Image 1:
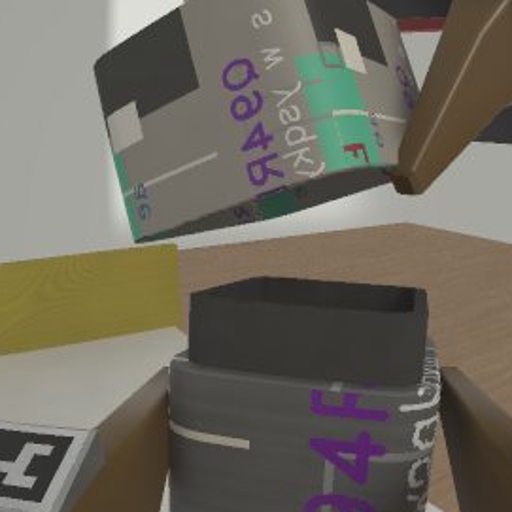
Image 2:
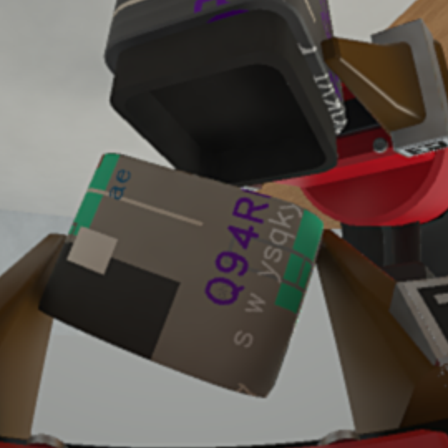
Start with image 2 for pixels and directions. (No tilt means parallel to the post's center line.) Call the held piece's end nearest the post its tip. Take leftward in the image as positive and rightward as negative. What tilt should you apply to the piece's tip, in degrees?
17°
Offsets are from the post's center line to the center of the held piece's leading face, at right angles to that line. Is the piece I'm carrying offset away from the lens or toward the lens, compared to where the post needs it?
It's offset away from the lens.
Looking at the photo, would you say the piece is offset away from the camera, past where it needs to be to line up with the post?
Yes
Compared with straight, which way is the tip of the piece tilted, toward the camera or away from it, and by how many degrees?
Toward the camera, 10°
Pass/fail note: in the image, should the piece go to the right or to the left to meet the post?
To the right
